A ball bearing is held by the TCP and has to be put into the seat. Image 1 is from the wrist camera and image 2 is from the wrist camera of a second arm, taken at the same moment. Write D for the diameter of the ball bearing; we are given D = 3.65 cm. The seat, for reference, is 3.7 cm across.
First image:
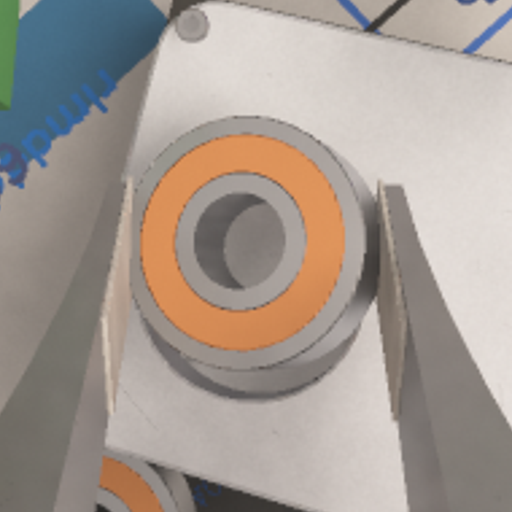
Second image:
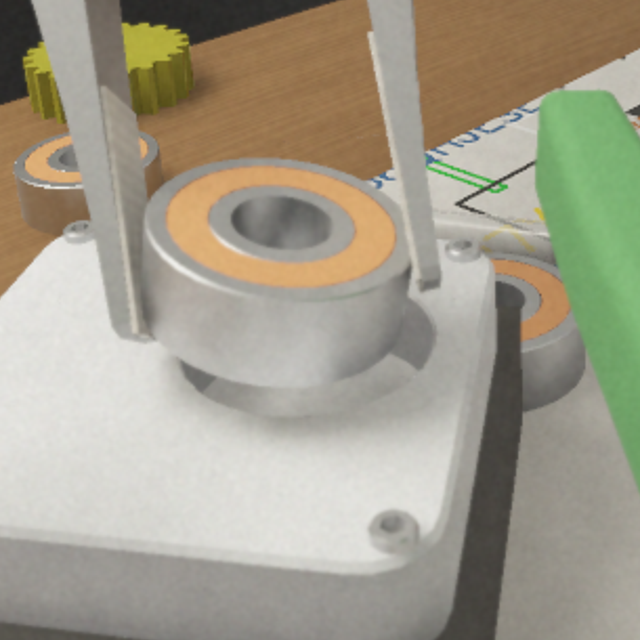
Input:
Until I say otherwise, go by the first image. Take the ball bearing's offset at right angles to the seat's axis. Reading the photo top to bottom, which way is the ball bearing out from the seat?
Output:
Toward the top

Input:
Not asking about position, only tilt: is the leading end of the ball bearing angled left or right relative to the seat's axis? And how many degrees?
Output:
11 deg right

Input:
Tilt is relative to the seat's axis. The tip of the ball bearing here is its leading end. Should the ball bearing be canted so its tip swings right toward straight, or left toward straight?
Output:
Left

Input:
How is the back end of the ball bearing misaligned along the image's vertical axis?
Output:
Tilted up

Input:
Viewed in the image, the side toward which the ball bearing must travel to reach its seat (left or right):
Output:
Left

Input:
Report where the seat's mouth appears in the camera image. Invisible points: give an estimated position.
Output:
[248, 284]

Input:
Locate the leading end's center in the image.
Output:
[266, 248]

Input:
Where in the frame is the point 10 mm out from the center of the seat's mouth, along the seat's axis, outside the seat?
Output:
[239, 284]

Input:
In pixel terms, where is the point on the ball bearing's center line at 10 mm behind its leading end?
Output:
[245, 242]

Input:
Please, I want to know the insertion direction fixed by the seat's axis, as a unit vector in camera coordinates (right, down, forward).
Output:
[0.19, 0.12, 0.98]

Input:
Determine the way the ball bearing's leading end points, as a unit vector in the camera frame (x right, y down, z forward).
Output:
[0.37, 0.17, 0.91]

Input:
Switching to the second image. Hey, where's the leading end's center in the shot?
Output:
[272, 302]

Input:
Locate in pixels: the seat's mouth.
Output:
[306, 336]

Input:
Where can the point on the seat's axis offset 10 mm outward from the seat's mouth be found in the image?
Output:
[301, 276]

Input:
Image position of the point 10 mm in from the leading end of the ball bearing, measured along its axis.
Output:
[279, 241]

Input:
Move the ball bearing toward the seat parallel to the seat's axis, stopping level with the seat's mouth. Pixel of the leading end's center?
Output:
[278, 360]

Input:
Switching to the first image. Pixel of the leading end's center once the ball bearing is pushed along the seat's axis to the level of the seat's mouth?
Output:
[273, 249]

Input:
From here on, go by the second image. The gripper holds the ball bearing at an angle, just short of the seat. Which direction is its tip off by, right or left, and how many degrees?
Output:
Left, 11 degrees

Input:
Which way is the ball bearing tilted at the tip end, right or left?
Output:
Left

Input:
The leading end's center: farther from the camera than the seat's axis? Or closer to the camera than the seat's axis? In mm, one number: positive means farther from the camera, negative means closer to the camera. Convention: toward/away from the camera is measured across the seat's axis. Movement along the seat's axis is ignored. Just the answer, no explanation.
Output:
-5.3
